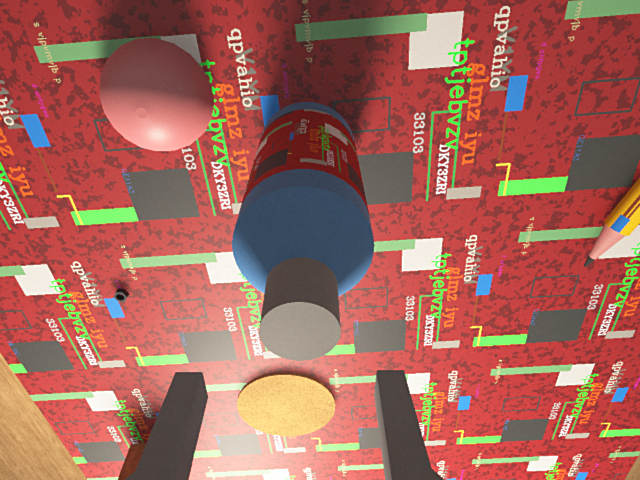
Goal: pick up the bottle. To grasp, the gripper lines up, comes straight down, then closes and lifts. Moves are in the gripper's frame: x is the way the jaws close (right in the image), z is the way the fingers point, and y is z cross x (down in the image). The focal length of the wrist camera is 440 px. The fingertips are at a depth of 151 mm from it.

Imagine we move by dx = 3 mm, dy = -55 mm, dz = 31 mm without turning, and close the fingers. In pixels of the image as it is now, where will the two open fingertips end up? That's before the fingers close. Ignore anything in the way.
[209, 199] and [384, 197]

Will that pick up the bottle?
No
